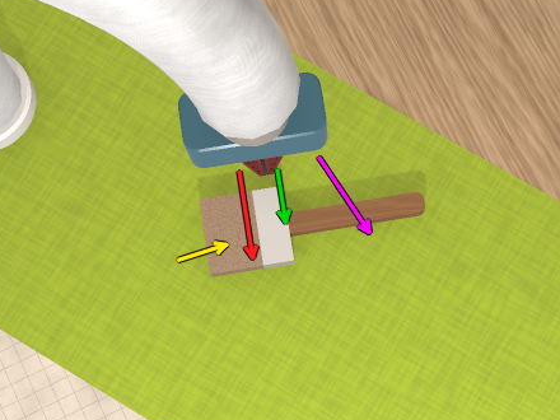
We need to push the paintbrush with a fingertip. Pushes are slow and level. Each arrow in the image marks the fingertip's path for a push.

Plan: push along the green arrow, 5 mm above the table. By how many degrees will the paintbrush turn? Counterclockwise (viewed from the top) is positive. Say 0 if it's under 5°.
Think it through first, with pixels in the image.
The push goes from (277, 170) to (285, 221).
In the image, it goes mostly down.
The center of mass is at (285, 225).
The push's line passes through the center of mass.
Pushing down, through the center of mass, slides it with almost no turn.
Answer: 0
